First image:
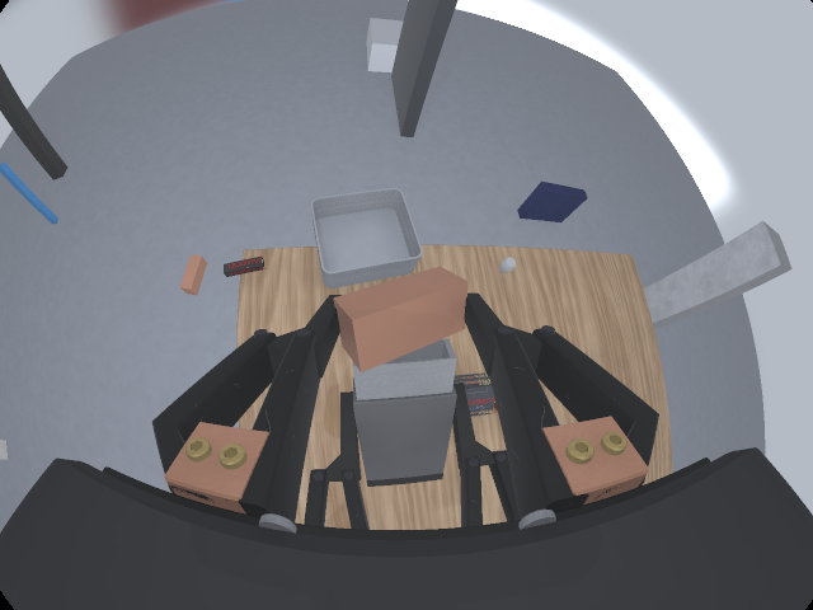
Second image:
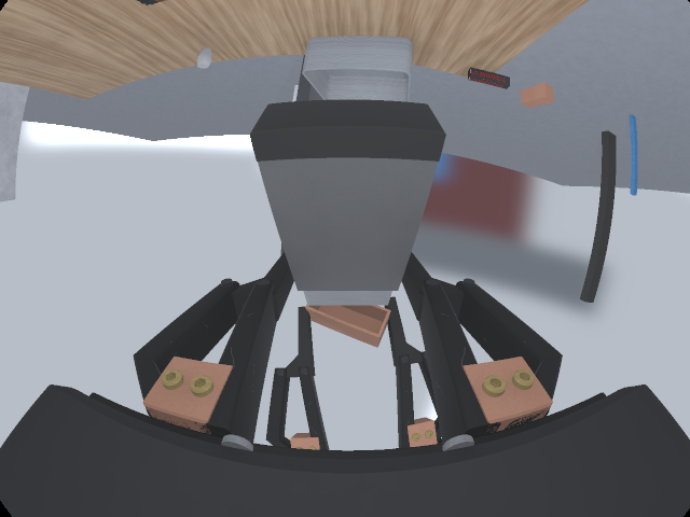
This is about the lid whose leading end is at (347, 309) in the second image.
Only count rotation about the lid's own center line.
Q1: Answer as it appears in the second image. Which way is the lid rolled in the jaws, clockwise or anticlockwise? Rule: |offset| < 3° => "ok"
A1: Clockwise

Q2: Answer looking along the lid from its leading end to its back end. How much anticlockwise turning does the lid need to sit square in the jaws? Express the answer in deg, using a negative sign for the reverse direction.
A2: 30.5
